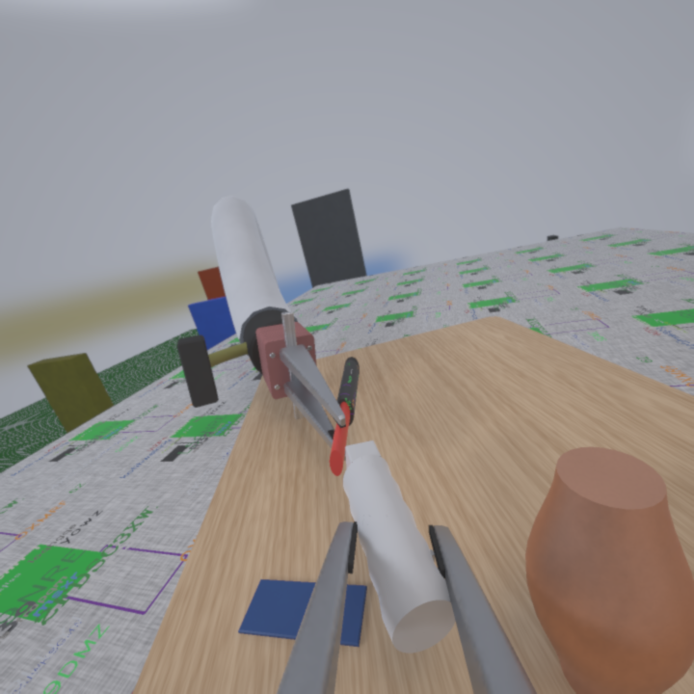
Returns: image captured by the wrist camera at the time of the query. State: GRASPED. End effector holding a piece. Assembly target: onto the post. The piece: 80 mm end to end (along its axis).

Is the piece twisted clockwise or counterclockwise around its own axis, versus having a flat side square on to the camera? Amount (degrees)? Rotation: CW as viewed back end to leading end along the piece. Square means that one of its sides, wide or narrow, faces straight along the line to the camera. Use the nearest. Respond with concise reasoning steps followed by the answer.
Across its leading end, its midline runs from (346, 465) to (374, 459)
Square to the camera, that would run from (346, 467) to (373, 456)
So it's rolled about 15° clockwise
Answer: clockwise, 15°
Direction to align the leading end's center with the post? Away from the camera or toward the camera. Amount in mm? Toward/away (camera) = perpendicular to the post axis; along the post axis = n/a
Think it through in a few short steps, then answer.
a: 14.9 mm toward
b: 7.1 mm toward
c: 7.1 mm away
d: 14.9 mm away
Leading end at (360, 462), post at (336, 463)
Gap along the axis ≈ 4.2 mm
Pushed straight on, it lands at (360, 456)
Its miss has a component of 9.7 px toward the camera
Scale that way ≈ 1.37 px/mm
Offset = 9.7 / 1.37 = 7.1 mm
Answer: c
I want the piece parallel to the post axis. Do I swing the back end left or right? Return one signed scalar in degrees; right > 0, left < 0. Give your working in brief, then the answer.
Leading end at (360, 462)
50 mm back along its center line: (392, 544)
If it were straight, that would be at (354, 545)
The difference has a component of 38.6 px right
At about 2.38 px/mm, that's 38.6 / 2.38 = 16.2 mm
Its back end leans asin(16.2 / 50) = 19° that way, so its leading end points left
Answer: -19
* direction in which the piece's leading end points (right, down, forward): [-0.24, -0.38, 0.89]
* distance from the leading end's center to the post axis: 15.4 mm
